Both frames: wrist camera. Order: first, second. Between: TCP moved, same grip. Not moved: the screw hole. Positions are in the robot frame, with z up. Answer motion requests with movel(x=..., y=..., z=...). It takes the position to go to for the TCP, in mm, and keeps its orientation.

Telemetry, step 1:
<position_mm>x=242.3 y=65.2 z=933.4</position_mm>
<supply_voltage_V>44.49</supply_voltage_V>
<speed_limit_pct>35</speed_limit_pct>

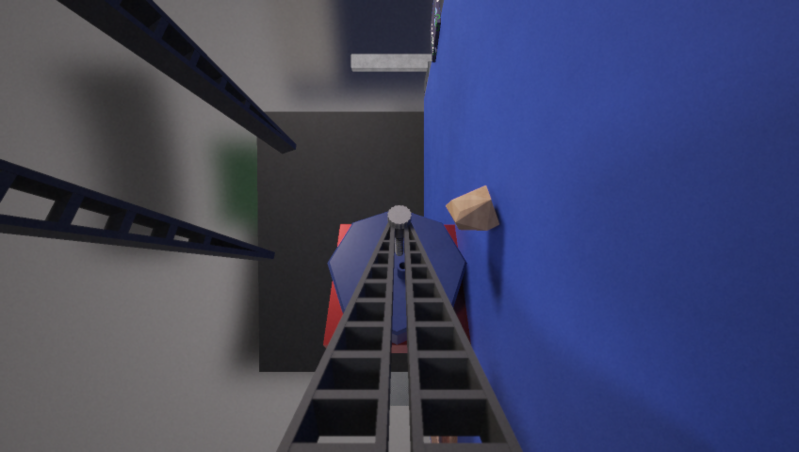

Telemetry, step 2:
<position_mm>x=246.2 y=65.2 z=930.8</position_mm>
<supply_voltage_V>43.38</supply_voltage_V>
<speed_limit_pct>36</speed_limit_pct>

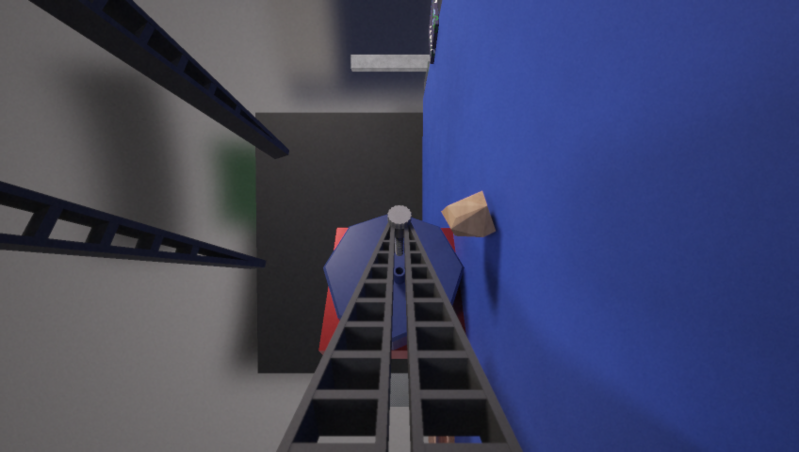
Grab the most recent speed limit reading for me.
36%
